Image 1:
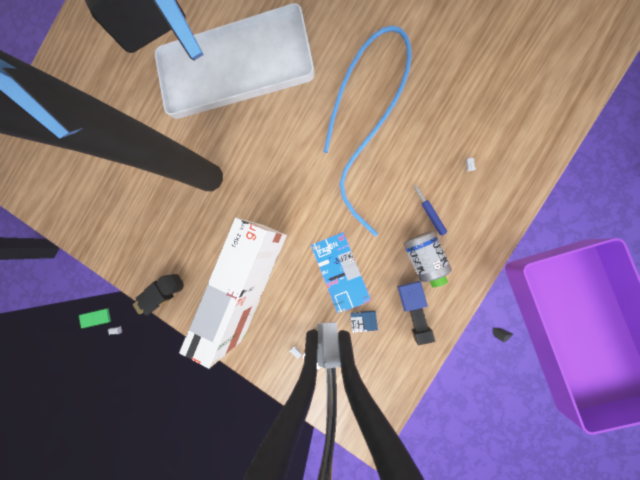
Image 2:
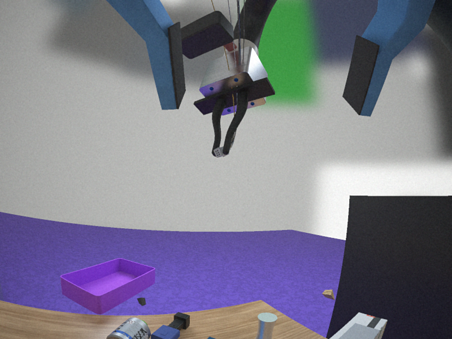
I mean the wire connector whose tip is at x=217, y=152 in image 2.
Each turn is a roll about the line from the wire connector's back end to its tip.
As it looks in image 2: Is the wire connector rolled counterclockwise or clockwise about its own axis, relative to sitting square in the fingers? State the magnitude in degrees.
counterclockwise, 15°
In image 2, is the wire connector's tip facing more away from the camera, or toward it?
toward
